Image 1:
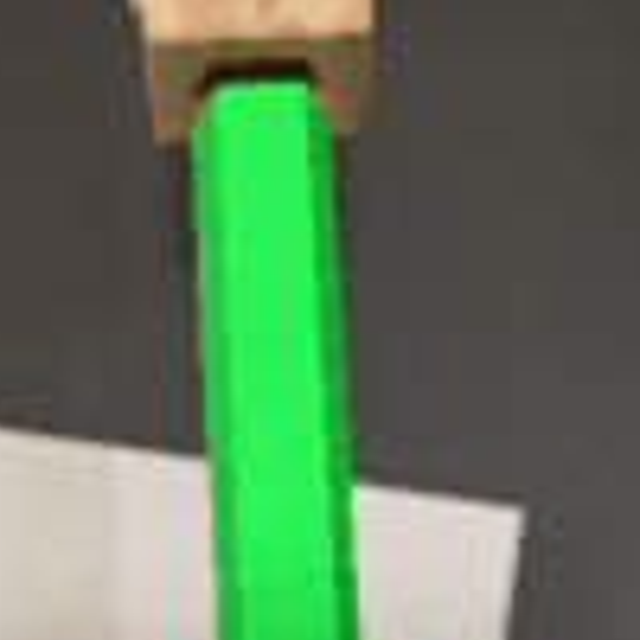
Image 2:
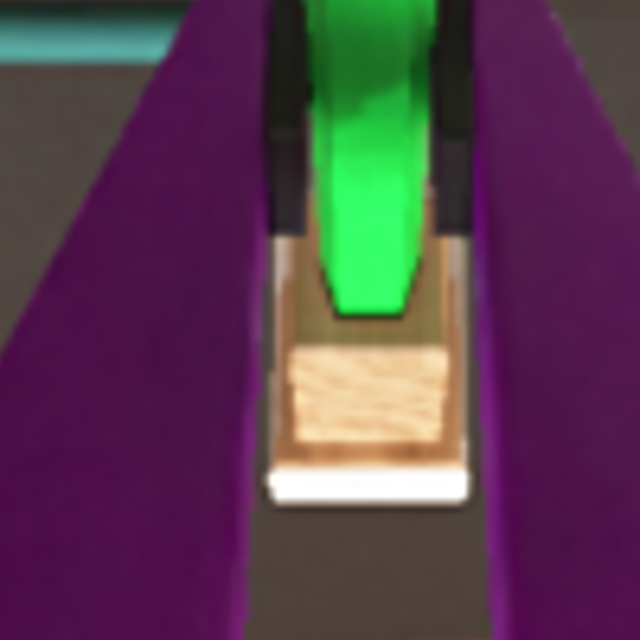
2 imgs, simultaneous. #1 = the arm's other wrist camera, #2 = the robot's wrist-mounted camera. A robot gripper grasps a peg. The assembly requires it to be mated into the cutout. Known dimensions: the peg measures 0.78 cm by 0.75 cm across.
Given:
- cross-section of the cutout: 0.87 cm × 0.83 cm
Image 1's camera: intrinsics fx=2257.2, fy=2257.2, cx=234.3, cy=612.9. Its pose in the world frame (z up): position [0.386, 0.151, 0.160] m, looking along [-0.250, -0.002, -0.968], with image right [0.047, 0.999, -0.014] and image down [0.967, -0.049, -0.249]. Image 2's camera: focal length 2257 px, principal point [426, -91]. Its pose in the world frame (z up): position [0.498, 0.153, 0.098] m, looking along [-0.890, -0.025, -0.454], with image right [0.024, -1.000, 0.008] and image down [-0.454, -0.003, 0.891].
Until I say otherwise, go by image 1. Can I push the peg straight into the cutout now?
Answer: Yes. It's lined up and straight, so push it straight in.
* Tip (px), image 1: [259, 110]
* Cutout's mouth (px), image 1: [259, 90]
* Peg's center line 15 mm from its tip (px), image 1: [273, 357]
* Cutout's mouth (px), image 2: [369, 274]
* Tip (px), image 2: [369, 269]
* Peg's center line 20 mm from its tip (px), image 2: [369, 182]
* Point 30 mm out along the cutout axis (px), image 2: [369, 137]
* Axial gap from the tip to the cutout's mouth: 1.3 mm
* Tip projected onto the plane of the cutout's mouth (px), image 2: [369, 274]
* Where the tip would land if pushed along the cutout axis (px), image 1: [258, 89]
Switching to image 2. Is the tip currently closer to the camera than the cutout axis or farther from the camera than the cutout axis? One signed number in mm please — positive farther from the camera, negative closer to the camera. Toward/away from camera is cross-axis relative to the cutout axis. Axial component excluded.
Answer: 0.0
